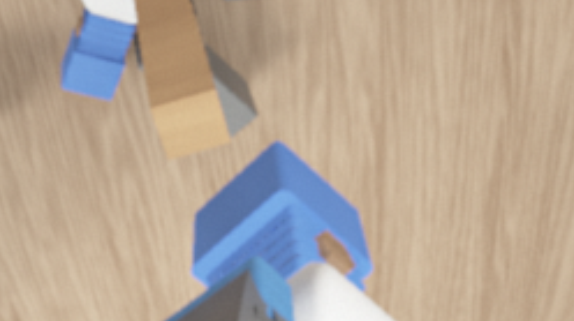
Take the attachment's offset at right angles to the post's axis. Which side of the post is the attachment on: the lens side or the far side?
the lens side

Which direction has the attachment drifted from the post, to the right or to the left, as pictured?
It has drifted to the right.

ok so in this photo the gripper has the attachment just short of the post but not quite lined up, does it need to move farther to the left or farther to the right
farther to the left

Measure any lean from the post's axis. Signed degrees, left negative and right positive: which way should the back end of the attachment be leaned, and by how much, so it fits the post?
+6°

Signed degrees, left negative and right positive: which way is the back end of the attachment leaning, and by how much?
-6°

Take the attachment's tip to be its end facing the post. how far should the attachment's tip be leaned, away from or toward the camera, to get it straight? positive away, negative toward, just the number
-10°

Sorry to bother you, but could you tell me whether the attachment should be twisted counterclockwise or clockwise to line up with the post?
Clockwise
